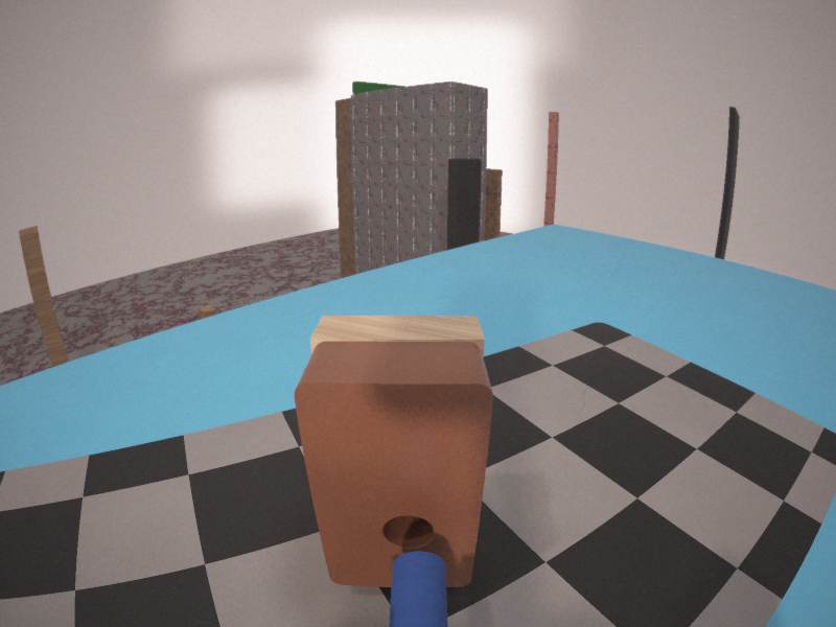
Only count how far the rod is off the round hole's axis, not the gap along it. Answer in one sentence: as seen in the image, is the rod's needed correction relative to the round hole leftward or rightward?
Its needed correction is leftward.

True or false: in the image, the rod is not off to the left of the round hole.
True
